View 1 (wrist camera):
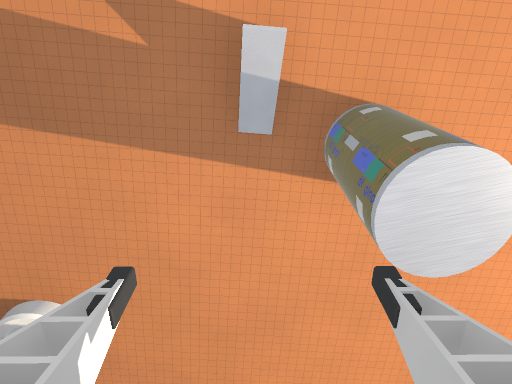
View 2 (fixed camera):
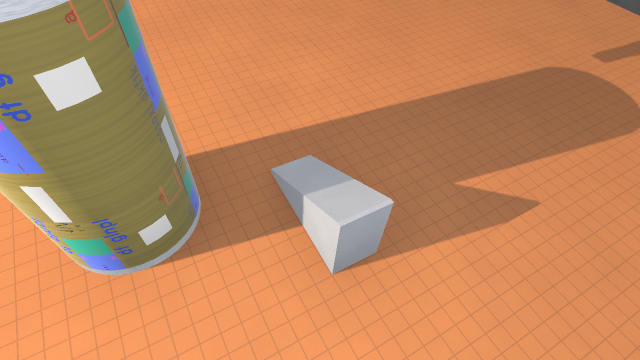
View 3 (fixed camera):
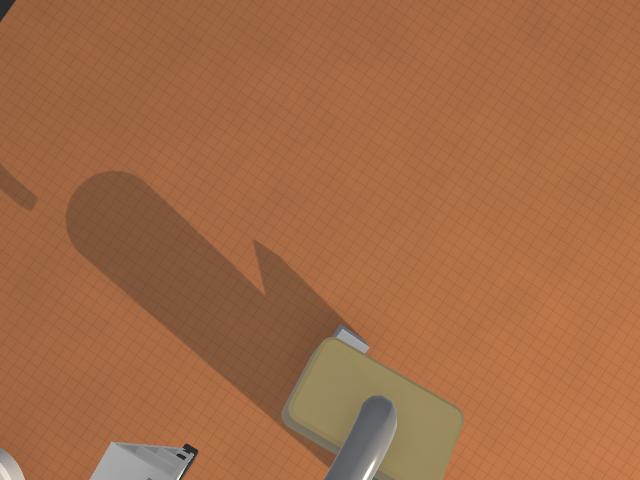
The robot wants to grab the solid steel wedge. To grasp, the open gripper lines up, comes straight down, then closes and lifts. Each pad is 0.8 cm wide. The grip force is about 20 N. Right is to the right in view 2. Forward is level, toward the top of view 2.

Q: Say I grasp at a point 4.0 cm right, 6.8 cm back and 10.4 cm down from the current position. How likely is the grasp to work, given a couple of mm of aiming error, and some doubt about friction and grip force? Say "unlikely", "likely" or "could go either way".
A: likely
